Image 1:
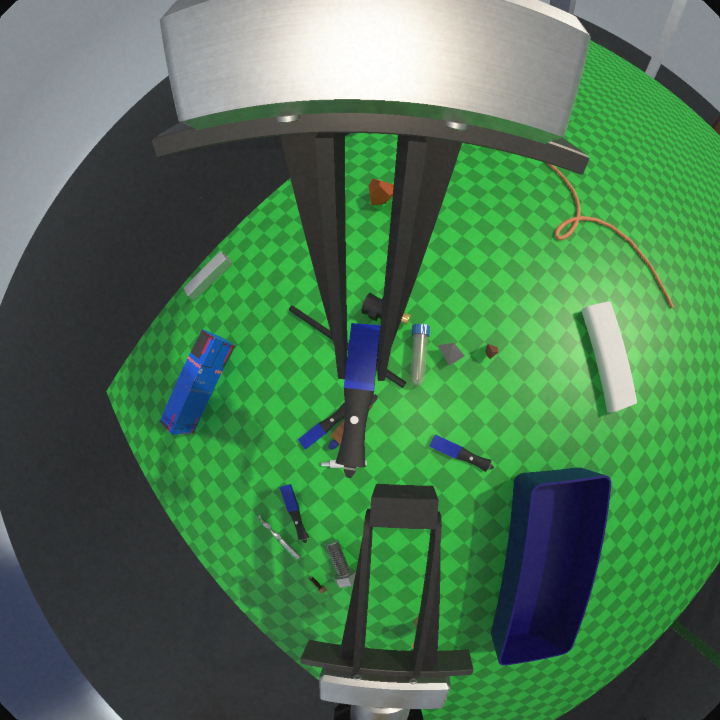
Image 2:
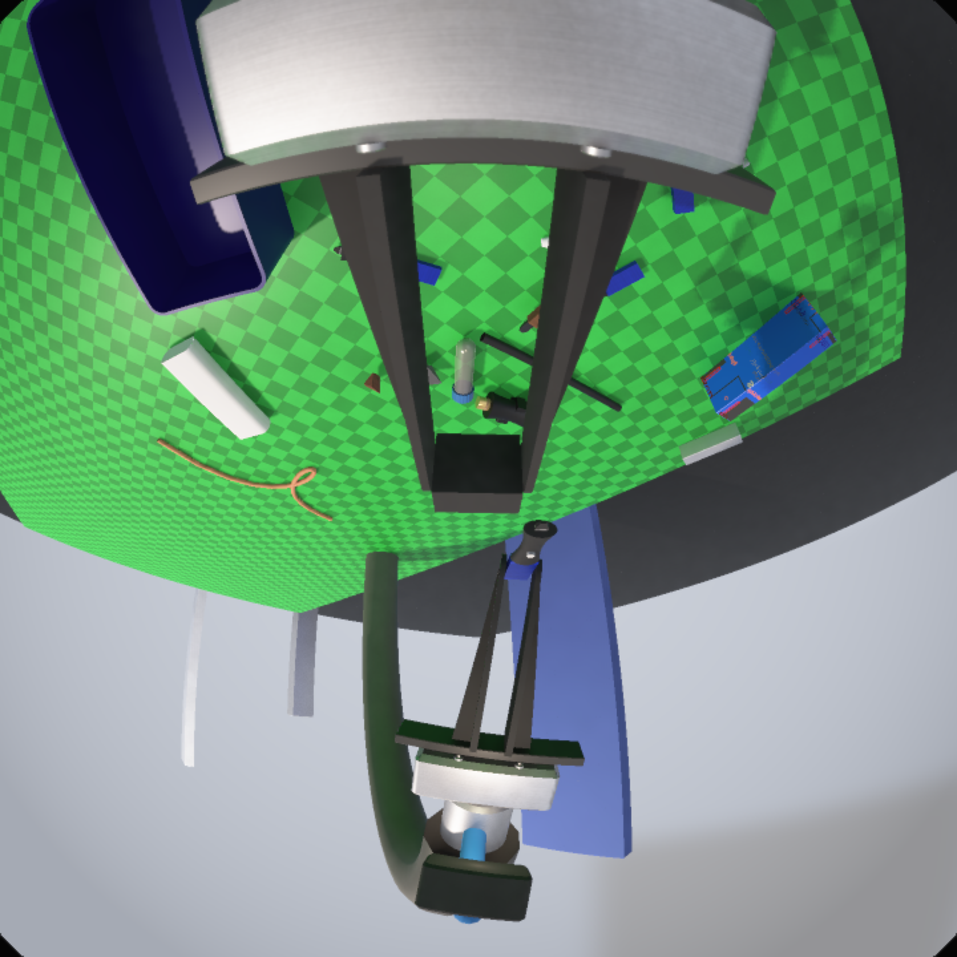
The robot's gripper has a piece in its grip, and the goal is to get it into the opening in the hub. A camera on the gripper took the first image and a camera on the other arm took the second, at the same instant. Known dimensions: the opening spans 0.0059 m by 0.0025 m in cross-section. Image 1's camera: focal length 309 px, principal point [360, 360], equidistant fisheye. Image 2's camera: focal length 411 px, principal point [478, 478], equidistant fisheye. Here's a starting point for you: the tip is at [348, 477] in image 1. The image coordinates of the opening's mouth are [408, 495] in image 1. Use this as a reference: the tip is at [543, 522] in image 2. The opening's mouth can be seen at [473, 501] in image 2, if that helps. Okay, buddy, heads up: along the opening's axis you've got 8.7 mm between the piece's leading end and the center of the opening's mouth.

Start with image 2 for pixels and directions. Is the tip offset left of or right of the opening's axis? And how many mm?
Right, 29.5 mm
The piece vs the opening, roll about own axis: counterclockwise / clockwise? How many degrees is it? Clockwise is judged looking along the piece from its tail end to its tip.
Counterclockwise, 1 deg
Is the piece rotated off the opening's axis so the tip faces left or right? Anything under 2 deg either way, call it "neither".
Right
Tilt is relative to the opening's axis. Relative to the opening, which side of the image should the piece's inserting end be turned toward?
Left
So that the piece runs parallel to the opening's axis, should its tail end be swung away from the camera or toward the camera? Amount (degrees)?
Toward, 1 deg
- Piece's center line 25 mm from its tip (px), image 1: [354, 427]
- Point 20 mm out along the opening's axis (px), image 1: [410, 456]
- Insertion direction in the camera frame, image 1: [-0.04, 0.99, -0.13]
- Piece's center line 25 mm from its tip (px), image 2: [532, 544]
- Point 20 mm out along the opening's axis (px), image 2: [473, 523]
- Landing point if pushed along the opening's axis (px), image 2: [547, 512]
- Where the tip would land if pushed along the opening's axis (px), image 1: [348, 494]
